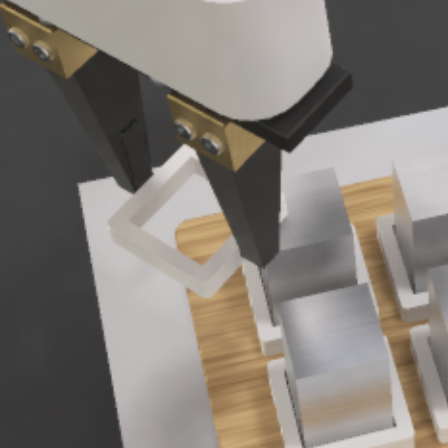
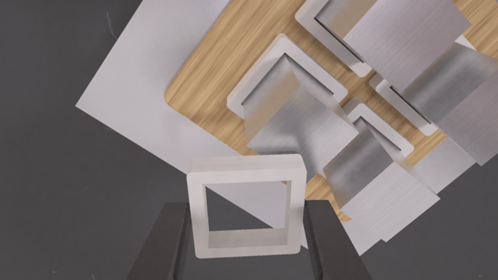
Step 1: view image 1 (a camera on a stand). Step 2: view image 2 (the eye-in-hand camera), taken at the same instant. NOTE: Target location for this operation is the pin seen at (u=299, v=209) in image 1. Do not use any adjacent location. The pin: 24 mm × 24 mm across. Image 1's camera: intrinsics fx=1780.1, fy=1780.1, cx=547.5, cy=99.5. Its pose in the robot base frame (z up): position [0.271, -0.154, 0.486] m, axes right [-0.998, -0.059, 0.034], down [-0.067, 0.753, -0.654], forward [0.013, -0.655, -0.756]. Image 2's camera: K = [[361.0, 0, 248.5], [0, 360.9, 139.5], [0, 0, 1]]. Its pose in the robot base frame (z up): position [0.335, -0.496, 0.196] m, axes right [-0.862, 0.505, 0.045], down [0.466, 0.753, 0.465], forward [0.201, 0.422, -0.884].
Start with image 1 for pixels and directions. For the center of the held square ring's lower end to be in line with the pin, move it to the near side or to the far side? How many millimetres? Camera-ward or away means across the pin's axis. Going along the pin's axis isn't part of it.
Far side, 2 mm
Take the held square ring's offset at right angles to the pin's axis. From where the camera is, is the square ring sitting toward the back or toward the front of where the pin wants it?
front
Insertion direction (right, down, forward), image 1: [-0.03, 0.65, 0.76]
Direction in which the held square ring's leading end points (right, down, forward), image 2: [-0.06, -0.49, 0.87]
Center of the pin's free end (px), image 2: (302, 139)
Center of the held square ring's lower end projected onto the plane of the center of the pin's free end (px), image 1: (201, 230)
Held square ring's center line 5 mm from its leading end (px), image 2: (247, 210)
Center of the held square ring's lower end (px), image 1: (200, 226)
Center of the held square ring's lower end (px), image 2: (246, 199)
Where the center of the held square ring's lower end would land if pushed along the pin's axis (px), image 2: (246, 196)
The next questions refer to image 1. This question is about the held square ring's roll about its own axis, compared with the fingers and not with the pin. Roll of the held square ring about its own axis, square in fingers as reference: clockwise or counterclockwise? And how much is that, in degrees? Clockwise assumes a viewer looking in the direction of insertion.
0°
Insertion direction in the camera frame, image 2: [-0.05, -0.47, 0.88]
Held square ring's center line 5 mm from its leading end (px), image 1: (198, 215)
